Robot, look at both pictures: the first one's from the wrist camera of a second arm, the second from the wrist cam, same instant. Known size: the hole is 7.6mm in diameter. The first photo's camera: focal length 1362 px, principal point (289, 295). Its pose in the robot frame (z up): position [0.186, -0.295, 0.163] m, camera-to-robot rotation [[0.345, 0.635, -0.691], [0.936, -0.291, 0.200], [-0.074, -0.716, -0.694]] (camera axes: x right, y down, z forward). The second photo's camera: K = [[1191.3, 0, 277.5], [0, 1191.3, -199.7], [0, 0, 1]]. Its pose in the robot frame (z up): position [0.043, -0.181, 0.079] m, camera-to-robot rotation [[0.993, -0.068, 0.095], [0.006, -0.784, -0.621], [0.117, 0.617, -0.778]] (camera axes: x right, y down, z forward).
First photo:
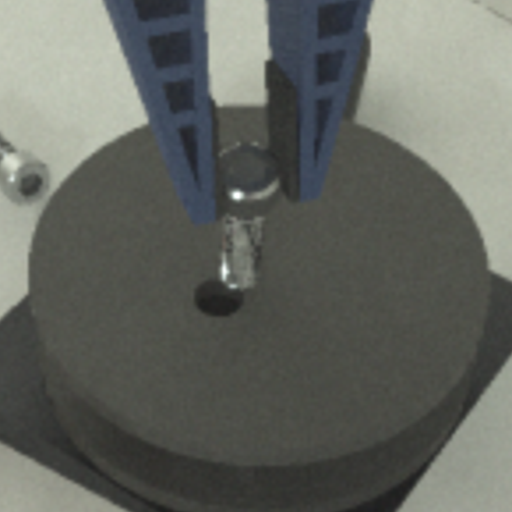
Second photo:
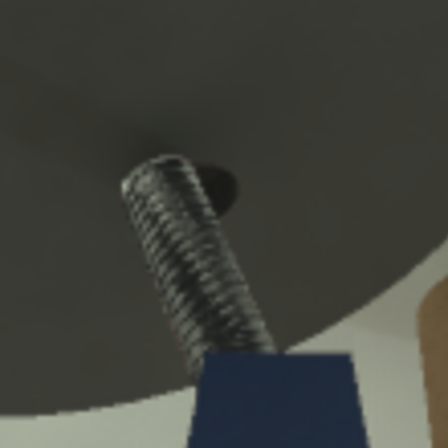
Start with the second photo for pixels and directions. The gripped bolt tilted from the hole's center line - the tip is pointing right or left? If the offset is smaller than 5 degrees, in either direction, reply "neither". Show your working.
Tip at (156, 179)
10 mm back along its center line: (201, 289)
If it were straight, that would be at (178, 293)
The difference has a component of 23.9 px right
At about 14.49 px/mm, that's 23.9 / 14.49 = 1.6 mm
Its rear end leans asin(1.6 / 10) = 9° that way, so its tip points left
Answer: left

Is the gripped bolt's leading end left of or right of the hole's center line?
left

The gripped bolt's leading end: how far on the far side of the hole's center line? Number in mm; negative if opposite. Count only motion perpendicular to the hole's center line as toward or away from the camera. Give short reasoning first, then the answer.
The second photo: tip at (156, 179), hole at (192, 197)
The first photo: tip at (239, 273), hole at (218, 297)
Let g be the gap along the axis, d the offset away from the second photo's camera, and s the offset to the right in the second photo
s ≈ -2.4 mm
In the second photo it looks -1.9 mm out along the axis: 0.79 g + 0.62 d + 0.01 s = -1.9
In the first photo it looks 3.0 mm across the axis (right is positive): -0.92 d + 0.4 s = 3.0
Solving: g = 1.0 mm, d = -4.3 mm
Answer: -4.3

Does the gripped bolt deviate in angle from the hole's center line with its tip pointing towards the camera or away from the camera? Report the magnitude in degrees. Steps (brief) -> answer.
If it were straight, the gripped bolt would be seen about 51° from end-on
It's seen about 54° from end-on
Its rear end leans 54 - 51 = 3° away from the camera, so its tip points towards the camera
Answer: 3 degrees towards
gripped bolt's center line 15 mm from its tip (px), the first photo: (243, 216)
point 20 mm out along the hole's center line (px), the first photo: (220, 201)
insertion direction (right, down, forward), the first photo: [-0.05, 0.66, 0.75]
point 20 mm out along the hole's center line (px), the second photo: (246, 441)
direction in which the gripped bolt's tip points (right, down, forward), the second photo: [-0.40, -0.53, 0.75]
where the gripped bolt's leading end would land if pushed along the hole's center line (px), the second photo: (154, 170)
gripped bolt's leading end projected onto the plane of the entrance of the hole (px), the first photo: (239, 277)

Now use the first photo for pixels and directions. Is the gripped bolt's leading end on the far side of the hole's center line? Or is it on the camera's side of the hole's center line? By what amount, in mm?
4.0 mm to the far side

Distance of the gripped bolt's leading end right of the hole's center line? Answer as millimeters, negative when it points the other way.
2.9
